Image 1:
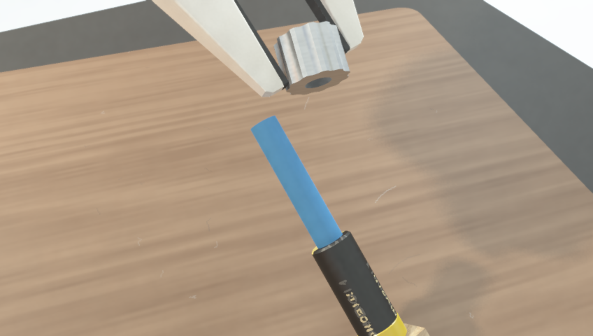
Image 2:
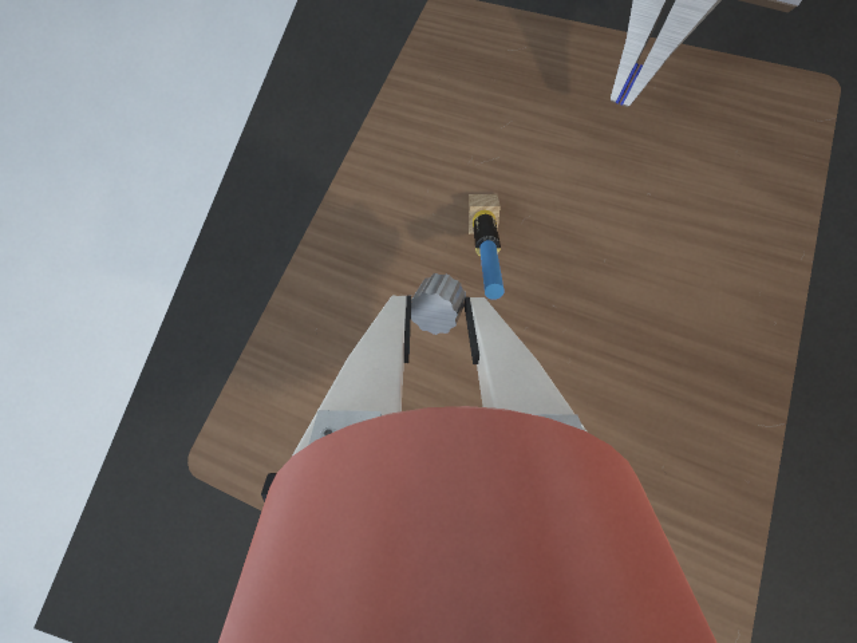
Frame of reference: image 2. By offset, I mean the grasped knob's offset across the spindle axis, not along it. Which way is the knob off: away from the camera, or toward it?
toward
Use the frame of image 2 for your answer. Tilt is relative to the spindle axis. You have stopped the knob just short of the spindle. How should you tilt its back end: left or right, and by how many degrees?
Right, 15°
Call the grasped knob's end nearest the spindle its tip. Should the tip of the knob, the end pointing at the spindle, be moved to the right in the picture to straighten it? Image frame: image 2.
No
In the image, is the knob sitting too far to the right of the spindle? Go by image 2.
No
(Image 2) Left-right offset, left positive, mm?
22 mm
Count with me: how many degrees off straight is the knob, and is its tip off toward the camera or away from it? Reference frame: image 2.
2 degrees, away from the camera.
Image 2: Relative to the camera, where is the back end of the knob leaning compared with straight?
Toward the camera
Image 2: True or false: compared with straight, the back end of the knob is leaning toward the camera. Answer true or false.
true
